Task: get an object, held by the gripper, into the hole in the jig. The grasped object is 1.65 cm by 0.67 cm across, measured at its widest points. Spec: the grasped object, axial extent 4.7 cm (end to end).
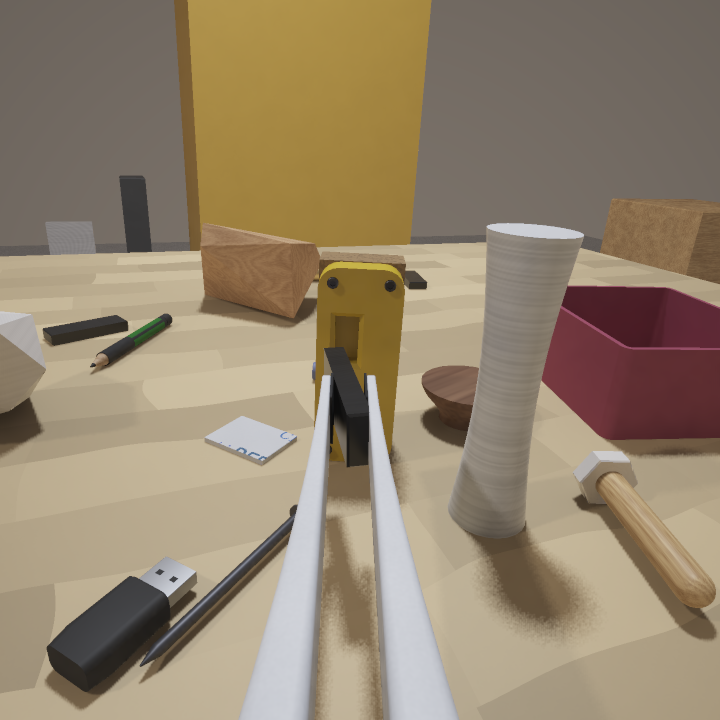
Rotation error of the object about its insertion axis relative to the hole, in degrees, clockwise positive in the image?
-3
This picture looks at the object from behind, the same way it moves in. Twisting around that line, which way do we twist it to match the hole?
Clockwise.
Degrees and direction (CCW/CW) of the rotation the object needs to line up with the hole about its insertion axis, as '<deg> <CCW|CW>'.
3 CW
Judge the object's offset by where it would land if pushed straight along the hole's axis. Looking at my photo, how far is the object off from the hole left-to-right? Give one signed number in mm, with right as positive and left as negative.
-3 mm
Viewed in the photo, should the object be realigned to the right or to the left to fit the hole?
Right
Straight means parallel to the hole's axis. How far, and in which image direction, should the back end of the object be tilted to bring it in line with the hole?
12° to the left
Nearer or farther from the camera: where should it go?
nearer
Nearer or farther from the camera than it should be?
farther
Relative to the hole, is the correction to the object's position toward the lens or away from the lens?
Toward the lens
